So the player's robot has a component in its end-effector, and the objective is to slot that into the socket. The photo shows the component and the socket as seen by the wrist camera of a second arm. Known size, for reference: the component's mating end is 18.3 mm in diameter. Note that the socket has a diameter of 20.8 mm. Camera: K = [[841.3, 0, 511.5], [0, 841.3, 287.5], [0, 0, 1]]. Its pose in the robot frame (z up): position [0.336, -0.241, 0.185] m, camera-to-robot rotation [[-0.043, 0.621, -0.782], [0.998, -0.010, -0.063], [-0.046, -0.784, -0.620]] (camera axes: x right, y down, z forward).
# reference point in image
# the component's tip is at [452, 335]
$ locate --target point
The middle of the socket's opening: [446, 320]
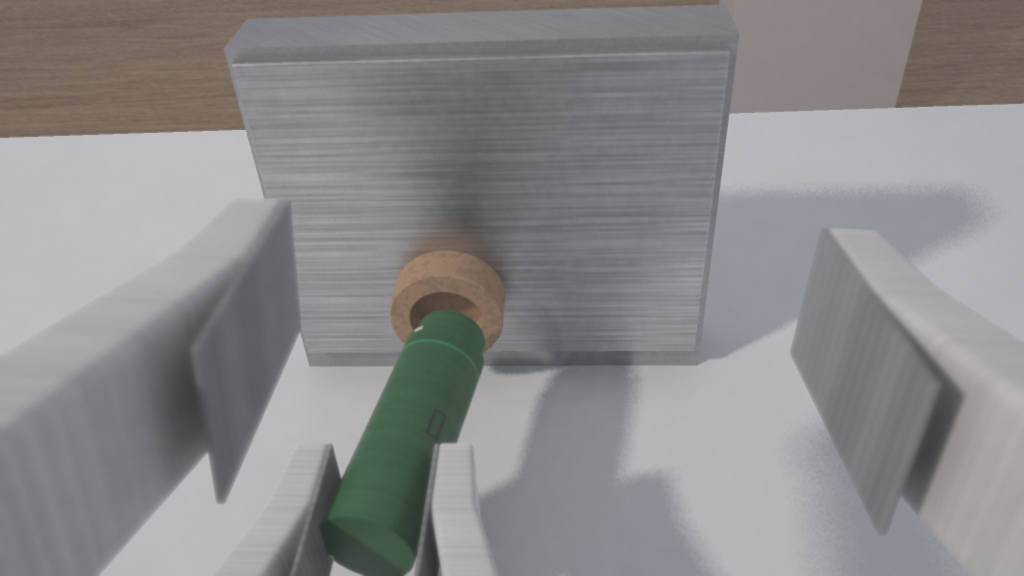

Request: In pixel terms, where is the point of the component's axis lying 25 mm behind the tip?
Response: [424, 403]
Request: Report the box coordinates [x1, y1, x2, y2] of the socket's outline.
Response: [409, 292, 482, 347]
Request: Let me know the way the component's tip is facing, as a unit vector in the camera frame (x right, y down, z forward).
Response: [0.22, -0.62, 0.76]
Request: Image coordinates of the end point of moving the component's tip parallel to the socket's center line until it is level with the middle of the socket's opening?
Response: [457, 305]
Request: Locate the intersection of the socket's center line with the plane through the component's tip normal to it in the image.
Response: [441, 350]
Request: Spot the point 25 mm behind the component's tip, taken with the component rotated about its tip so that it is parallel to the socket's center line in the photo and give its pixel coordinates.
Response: [442, 403]
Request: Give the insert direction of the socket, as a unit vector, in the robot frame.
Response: [-1.00, 0.00, 0.00]
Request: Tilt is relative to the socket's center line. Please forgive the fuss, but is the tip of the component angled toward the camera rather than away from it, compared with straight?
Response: Yes
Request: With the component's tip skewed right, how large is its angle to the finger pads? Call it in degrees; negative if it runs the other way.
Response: 10.1
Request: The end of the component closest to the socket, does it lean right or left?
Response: It leans right.
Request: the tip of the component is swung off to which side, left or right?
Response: right
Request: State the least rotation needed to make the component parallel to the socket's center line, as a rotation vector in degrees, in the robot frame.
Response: [0, 0, 10]
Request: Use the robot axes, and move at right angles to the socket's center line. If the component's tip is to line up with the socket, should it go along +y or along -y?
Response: -y
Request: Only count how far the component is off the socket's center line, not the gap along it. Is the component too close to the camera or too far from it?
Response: Too close
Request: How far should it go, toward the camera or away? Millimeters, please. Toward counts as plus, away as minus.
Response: -6.0 mm
